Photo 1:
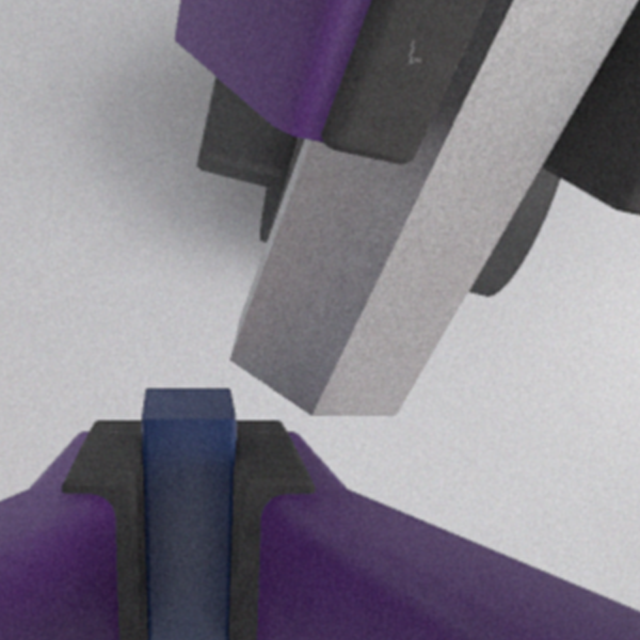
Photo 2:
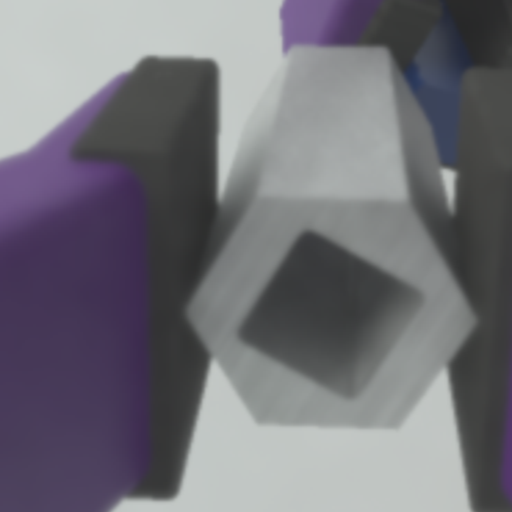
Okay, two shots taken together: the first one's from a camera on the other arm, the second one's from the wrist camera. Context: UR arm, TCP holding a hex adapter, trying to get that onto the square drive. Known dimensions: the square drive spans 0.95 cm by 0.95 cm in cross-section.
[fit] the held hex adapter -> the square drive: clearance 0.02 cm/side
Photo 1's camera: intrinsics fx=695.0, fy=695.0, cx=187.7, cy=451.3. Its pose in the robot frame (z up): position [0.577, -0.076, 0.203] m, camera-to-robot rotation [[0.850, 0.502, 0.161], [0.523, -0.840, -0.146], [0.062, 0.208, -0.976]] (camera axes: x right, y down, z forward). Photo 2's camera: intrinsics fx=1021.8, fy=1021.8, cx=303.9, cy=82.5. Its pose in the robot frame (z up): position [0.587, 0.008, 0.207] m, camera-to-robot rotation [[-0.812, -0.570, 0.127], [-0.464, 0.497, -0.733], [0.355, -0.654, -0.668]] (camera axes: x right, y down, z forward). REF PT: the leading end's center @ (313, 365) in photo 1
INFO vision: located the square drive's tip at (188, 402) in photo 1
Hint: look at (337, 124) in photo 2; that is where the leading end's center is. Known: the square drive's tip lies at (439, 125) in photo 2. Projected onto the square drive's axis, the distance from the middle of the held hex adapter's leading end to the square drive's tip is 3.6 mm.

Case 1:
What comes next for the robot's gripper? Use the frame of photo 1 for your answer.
Tilt the hex adapter's tail end 17° left and 13° farther from the camera, pivoting on its leading end. Turn it 8° counterclockwise, as seen from its tail end. Shift the hex adapter 0.013 m left and 0.002 m closer to the camera. Then push it straight on.
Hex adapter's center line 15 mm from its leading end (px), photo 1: (375, 230)
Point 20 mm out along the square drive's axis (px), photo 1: (188, 200)
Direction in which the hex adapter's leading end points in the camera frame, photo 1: [-0.27, 0.75, 0.60]
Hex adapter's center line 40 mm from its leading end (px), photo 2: (330, 299)
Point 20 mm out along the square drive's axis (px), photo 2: (484, 247)
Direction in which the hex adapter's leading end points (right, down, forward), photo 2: [0.04, -0.27, 0.96]
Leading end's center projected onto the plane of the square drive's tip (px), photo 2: (333, 104)
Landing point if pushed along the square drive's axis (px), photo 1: (310, 398)
